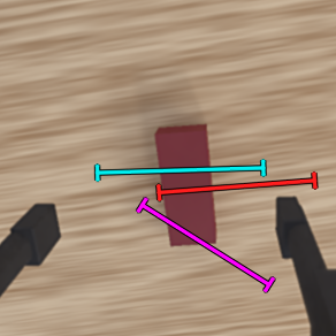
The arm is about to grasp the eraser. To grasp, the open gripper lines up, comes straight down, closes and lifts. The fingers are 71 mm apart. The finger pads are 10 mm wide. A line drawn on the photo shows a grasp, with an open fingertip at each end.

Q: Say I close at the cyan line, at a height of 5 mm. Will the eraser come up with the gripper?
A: Yes.
